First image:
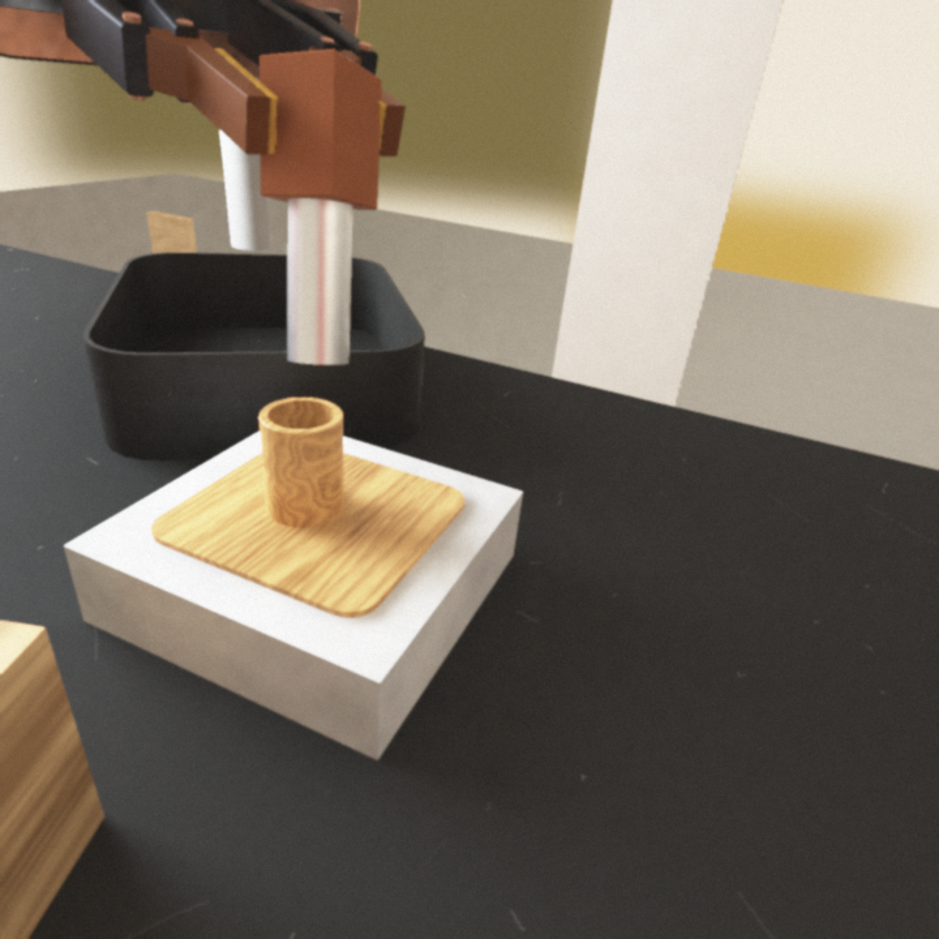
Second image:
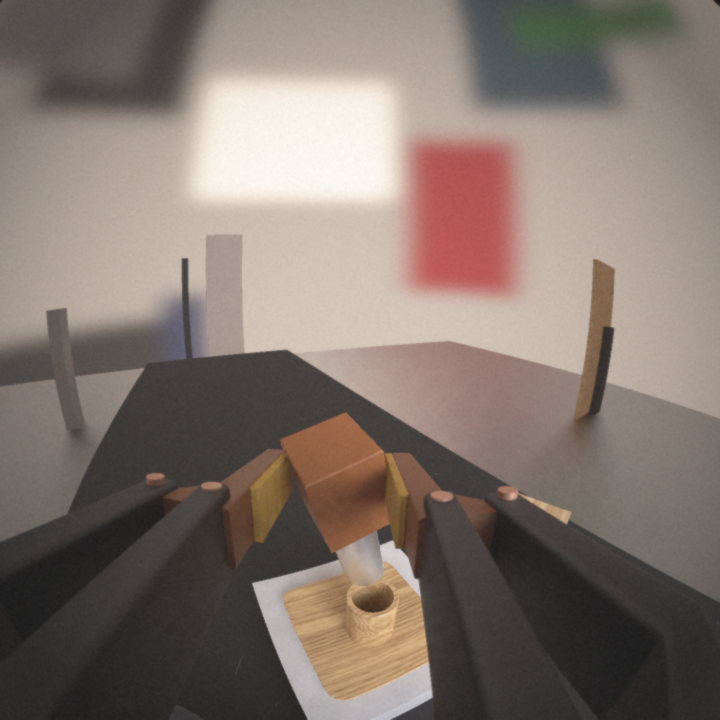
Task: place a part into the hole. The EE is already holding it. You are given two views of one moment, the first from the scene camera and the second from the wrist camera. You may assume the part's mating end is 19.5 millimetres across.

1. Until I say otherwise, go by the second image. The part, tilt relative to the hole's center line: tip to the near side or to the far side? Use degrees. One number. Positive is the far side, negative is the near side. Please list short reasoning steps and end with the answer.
Tip at (364, 569)
50 mm back along its center line: (347, 513)
If it were straight, that would be at (367, 492)
The difference has a component of 18.3 px to the near side
At about 1.53 px/mm, that's 18.3 / 1.53 = 12.0 mm
Its upper end leans asin(12.0 / 50) = 14° that way, so its tip points to the far side
=> 14

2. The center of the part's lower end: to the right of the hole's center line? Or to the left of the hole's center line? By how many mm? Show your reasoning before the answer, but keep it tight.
Tip at (364, 569), hole at (372, 596)
Gap along the axis ≈ 19.6 mm
Pushed straight in, it lands at (363, 590)
Its miss has a component of 9.8 px left
Scale that way ≈ 1.89 px/mm
Offset = 9.8 / 1.89 = 5.2 mm
=> 5.2 mm left

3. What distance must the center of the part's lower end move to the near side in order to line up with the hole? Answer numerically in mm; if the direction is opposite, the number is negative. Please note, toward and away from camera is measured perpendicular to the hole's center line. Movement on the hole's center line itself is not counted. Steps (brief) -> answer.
The second image: tip at (364, 569), hole at (372, 596)
The first image: tip at (318, 361), hole at (301, 414)
Let g be the gap along the axis, d the offset away from the second image's camera, and s the offset to the right in the second image
s ≈ -5.2 mm
In the second image it looks 13.9 mm out along the axis: 0.57 g + 0.82 d + 0.02 s = 13.9
In the first image it looks 17.0 mm out along the axis: 0.9 g - 0.41 d - 0.16 s = 17.0
Solving: g = 19.6 mm, d = 3.5 mm
=> 3.5
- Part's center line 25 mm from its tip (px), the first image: (319, 281)
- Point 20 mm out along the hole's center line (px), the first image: (299, 358)
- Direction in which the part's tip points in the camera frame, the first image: [-0.07, 0.97, 0.24]
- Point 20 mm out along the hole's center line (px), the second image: (374, 574)
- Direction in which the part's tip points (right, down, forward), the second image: [0.15, 0.88, 0.46]
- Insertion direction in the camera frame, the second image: [-0.02, 0.97, 0.25]
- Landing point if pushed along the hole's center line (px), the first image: (320, 415)

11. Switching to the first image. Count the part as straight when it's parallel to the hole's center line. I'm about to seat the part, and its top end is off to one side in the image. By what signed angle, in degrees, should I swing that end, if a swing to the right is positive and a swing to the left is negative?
-3°

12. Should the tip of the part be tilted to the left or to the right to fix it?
The tip should be tilted to the right.
